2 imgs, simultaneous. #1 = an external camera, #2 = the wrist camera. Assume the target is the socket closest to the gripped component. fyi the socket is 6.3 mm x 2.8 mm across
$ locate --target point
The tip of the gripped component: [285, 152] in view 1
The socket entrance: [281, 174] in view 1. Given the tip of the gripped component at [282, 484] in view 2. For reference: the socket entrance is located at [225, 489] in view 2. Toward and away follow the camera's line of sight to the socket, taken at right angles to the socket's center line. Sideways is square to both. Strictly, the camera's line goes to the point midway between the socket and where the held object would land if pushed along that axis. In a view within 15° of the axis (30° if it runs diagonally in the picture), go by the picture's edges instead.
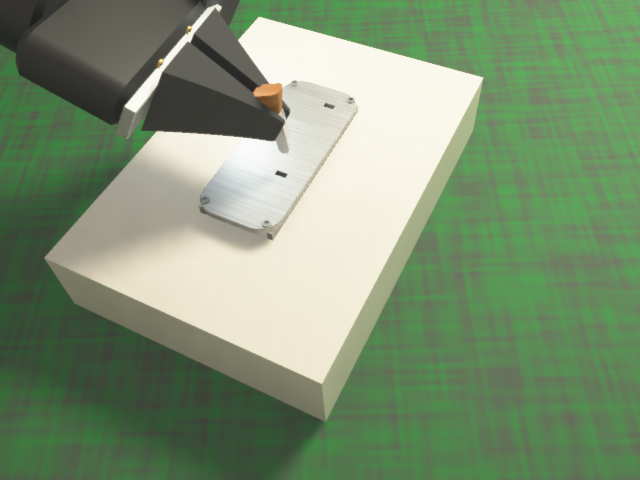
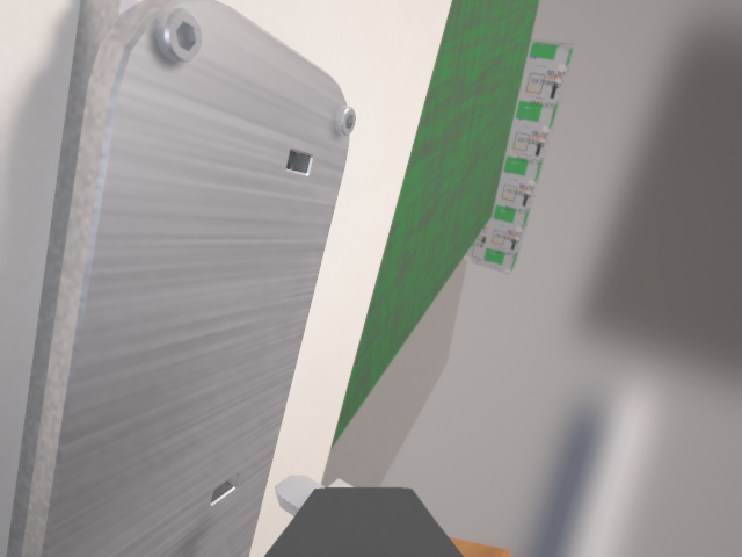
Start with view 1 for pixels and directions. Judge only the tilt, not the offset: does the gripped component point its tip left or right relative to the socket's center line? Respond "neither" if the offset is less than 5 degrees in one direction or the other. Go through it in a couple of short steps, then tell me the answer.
Tip at [285, 152]
30 mm back along its center line: [270, 101]
If it were straight, that would be at [280, 109]
The difference has a component of 8.2 px left
At about 2.05 px/mm, that's 8.2 / 2.05 = 4.0 mm
Its tail end leans asin(4.0 / 30) = 8° that way, so its tip points right
=> Right

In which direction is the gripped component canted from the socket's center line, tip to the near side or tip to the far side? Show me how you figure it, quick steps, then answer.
If it were straight, the gripped component would be seen about 44° from end-on
It's seen about 60° from end-on
Its tail end leans 60 - 44 = 16° to the far side, so its tip points to the near side
=> Near side

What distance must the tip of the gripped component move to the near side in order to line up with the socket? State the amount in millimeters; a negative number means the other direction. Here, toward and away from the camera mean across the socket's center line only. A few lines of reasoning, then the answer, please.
View 1: tip at [285, 152], socket at [281, 174]
View 2: tip at [282, 484], socket at [225, 489]
Let g be the gap along the axis, d the offset away from view 1's camera, and s the offset to the right in view 1
s ≈ 3.8 mm
In view 1 it looks 10.7 mm out along the axis: 0.67 g + 0.74 d - 0.01 s = 10.7
In view 2 it looks 7.6 mm out along the axis: 0.9 g - 0.42 d + 0.11 s = 7.6
Solving: g = 10.4 mm, d = 5.1 mm
=> +5.1

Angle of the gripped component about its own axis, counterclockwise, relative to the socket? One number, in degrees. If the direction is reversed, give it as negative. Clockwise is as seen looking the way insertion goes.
+14

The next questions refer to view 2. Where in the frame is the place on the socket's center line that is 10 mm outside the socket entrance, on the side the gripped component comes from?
[271, 516]

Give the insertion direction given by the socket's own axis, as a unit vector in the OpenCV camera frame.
[-0.88, -0.31, 0.35]

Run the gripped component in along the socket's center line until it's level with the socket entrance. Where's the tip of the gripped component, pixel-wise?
[233, 456]

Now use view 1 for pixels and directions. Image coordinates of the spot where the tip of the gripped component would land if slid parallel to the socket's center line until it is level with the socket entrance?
[287, 166]

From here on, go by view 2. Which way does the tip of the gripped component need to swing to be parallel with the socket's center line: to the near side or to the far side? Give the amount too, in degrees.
Near side, 17 degrees

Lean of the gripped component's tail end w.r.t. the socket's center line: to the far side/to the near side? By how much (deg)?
Near side, 17 degrees
